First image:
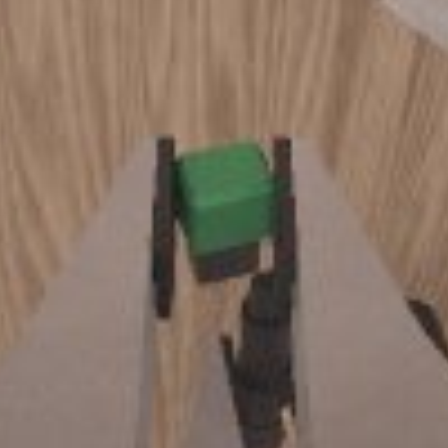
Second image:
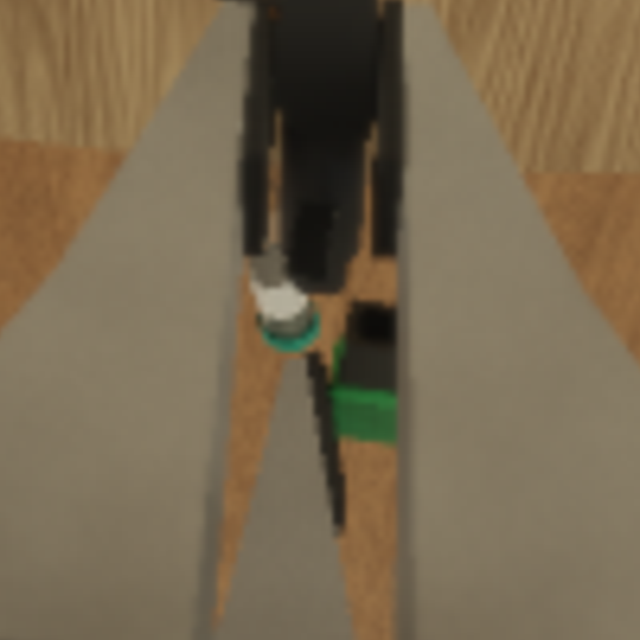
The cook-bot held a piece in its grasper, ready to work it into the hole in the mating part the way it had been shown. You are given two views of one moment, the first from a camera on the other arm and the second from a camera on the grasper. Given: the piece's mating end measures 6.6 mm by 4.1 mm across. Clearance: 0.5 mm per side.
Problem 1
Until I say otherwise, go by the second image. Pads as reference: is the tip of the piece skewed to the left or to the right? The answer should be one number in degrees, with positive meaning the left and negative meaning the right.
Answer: 0

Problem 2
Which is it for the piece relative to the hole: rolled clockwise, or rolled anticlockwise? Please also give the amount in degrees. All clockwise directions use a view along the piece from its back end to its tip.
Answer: Hard to tell from this view: probably between 7 deg clockwise and 25 deg anticlockwise. I'd look again from closer, or from another side.

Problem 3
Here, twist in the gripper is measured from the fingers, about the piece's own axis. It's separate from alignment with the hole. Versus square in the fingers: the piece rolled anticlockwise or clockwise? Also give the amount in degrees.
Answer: Unclear from this view: somewhere between 21 deg clockwise and 10 deg anticlockwise. I'd look again from closer, or from another side.
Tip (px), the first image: (271, 278)
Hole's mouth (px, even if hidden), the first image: (222, 262)
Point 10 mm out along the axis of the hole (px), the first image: (221, 294)
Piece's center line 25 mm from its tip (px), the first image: (264, 349)
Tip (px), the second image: (318, 282)
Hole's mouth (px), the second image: (386, 326)
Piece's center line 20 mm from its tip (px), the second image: (321, 186)
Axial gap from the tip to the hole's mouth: 8 mm
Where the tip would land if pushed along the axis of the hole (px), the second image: (316, 317)
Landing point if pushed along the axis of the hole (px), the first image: (273, 250)
